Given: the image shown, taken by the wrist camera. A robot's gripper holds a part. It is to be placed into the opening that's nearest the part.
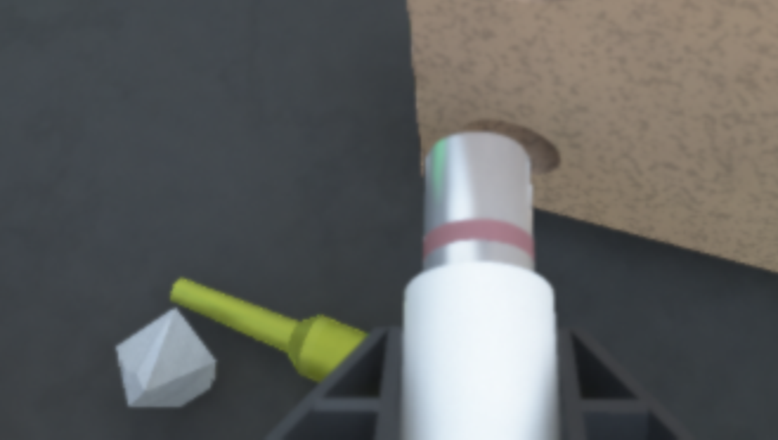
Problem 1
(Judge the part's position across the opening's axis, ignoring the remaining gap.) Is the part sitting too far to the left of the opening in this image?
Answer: Yes
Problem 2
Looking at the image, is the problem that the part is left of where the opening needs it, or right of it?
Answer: It's left of it.
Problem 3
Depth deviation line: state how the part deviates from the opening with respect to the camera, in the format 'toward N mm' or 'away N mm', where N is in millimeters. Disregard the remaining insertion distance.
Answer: toward 9.1 mm
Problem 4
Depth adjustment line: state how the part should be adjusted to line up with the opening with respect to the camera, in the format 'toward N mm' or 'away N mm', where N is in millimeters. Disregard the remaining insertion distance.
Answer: away 9.1 mm
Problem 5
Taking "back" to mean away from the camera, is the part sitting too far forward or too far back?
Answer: too far forward
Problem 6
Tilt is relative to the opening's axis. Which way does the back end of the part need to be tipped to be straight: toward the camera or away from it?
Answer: The back end needs to be tipped away from the camera.
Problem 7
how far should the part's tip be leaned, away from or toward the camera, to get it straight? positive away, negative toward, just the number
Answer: -6°
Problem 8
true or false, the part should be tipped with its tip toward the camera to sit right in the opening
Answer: true
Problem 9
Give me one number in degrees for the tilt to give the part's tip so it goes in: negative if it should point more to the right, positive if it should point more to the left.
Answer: -15°
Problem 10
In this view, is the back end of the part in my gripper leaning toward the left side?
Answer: No
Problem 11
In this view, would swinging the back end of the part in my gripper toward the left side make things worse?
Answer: No
